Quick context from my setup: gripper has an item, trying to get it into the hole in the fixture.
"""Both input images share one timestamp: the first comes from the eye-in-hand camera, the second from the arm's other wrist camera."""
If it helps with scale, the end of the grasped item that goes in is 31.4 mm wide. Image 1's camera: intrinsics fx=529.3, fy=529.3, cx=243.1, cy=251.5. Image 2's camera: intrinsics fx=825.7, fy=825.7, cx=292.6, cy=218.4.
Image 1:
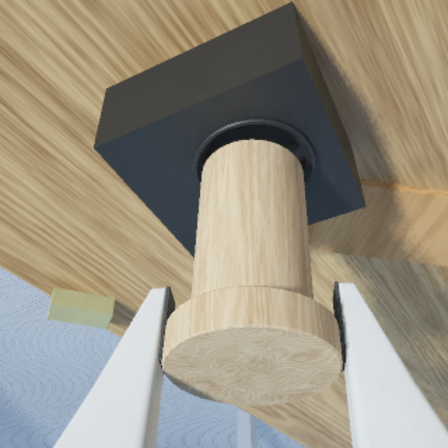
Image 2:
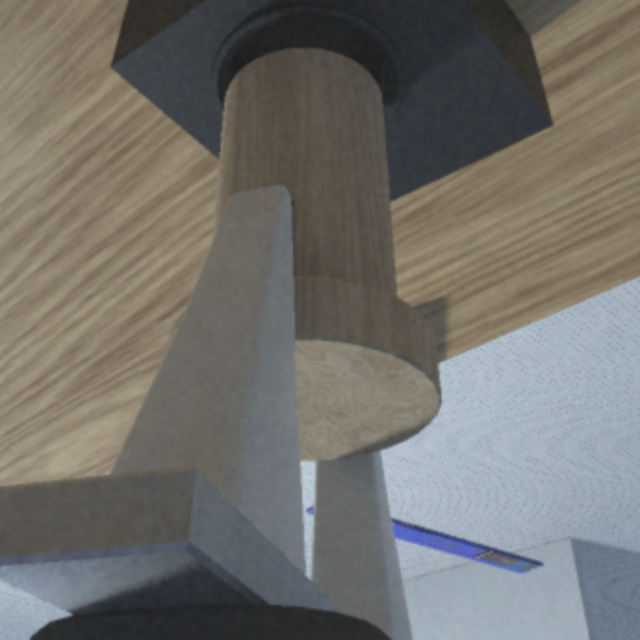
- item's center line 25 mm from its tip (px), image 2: (303, 198)
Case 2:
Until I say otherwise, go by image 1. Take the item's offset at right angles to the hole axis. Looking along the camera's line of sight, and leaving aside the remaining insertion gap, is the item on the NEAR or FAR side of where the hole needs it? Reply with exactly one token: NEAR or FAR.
NEAR
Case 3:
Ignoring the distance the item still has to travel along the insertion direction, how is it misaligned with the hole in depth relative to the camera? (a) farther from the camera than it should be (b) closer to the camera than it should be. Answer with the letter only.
b
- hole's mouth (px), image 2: (307, 89)
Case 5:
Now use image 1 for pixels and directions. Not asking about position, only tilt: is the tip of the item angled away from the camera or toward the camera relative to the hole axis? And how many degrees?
0.0 deg
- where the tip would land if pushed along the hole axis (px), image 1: (252, 168)
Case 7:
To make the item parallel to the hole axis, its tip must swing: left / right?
left
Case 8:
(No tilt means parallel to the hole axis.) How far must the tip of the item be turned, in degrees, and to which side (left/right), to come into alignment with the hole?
2.6 degrees, left
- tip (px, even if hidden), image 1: (252, 174)
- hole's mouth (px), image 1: (254, 170)
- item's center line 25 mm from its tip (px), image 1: (252, 236)
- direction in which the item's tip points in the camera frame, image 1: [0.01, -0.79, 0.62]
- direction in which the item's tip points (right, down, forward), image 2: [0.01, -0.79, 0.62]
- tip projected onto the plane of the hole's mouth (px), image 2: (303, 93)
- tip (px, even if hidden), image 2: (303, 102)
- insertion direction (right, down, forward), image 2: [0.03, -0.76, 0.65]
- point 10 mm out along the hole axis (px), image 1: (256, 193)
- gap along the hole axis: 3 mm
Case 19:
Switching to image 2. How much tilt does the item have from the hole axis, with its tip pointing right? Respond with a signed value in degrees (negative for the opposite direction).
-0.7
